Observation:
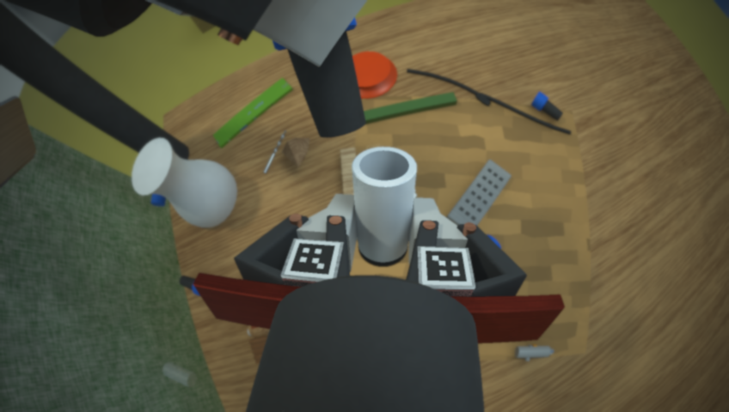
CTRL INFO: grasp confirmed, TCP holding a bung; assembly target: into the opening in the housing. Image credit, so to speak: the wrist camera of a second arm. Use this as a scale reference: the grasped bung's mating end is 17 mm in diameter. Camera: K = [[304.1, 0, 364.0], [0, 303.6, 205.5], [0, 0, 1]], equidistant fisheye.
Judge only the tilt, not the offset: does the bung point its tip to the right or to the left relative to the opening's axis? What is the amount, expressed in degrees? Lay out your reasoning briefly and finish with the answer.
Tip at (342, 128)
20 mm back along its center line: (324, 65)
If it were straight, that would be at (337, 66)
The difference has a component of 14.7 px to the left
At about 3.6 px/mm, that's 14.7 / 3.6 = 4.1 mm
Its tail end leans asin(4.1 / 20) = 12° that way, so its tip points to the right
Answer: right, 12°

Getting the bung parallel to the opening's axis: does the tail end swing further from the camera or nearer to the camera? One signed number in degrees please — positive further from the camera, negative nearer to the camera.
-13

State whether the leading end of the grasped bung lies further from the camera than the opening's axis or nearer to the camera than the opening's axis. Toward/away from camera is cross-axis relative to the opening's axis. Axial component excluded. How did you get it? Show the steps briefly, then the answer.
Tip at (342, 128), opening at (384, 164)
Gap along the axis ≈ 19.2 mm
Pushed straight in, it lands at (346, 176)
Its miss has a component of 10.6 px nearer to the camera
Scale that way ≈ 1.78 px/mm
Offset = 10.6 / 1.78 = 6.0 mm
Answer: nearer
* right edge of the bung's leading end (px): (366, 122)
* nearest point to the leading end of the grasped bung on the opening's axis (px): (384, 117)
